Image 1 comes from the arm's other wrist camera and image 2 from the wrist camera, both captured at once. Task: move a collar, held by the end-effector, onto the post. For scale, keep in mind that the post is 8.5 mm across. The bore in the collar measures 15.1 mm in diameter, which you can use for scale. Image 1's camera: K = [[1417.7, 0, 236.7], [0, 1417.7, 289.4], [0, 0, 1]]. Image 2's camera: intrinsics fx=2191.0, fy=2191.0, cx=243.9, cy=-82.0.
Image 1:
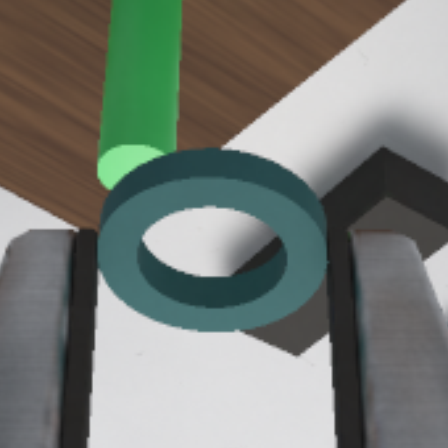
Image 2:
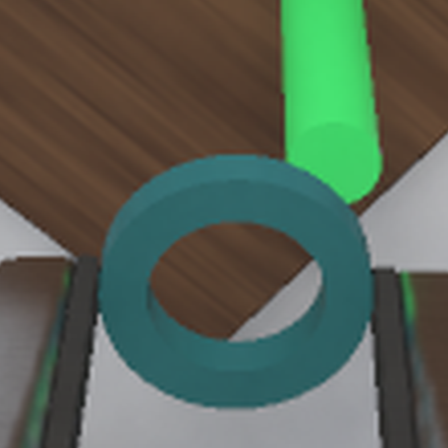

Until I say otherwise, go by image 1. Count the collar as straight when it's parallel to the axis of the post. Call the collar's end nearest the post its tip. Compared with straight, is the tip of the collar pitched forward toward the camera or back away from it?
The tip is pitched back away from the camera.

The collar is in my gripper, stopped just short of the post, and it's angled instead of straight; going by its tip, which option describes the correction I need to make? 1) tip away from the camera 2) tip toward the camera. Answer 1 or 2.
2

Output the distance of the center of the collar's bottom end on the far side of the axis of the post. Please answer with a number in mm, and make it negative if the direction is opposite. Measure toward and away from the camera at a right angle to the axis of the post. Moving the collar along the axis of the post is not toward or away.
-4.5

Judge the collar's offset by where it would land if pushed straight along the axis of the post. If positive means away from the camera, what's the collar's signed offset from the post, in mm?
-4.5 mm
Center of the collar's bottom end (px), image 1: (213, 228)
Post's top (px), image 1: (135, 171)
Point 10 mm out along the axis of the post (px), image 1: (131, 241)
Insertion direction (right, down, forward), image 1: [0.00, -0.78, 0.62]
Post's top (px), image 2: (333, 164)
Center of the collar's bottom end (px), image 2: (235, 268)
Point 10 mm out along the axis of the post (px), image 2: (338, 220)
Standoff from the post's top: 11.6 mm
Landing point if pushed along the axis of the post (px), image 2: (236, 201)
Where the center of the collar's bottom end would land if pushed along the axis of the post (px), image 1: (215, 146)
